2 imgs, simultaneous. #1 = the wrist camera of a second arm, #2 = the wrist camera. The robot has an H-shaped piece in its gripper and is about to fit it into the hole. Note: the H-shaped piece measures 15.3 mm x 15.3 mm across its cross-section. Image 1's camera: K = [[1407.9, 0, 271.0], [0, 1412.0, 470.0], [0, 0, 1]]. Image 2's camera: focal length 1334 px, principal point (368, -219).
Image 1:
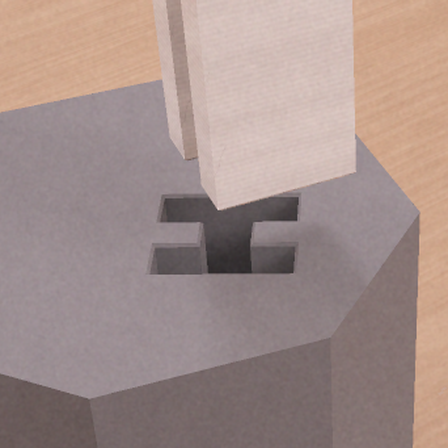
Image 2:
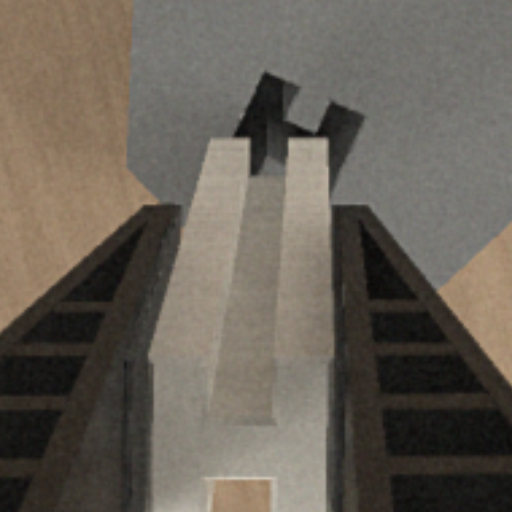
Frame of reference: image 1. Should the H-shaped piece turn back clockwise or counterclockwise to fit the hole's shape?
clockwise
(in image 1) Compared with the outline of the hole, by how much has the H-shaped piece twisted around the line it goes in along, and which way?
Anticlockwise, 24°.
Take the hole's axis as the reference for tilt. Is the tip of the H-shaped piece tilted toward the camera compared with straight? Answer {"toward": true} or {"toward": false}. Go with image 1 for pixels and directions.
{"toward": false}
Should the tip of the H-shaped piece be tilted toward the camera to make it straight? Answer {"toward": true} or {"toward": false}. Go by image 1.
{"toward": true}
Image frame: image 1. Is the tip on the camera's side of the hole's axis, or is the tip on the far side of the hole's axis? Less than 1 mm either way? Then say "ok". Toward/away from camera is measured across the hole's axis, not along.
camera's side
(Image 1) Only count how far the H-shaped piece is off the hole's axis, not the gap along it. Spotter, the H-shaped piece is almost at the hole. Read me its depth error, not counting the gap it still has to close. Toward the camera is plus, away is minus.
+2 mm
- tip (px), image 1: (261, 158)
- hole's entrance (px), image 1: (226, 232)
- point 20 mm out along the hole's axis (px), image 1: (213, 65)
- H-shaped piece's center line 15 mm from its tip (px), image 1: (251, 27)
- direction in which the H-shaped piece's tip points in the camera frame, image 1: [0.06, 0.71, 0.71]
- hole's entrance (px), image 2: (291, 145)
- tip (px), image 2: (268, 195)
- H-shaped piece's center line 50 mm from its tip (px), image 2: (249, 361)
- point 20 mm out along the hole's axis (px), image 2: (293, 194)
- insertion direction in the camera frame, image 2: [-0.08, -0.04, 1.00]
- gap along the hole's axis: 10 mm
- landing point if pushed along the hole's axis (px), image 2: (268, 170)
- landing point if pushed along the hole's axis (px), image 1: (265, 238)
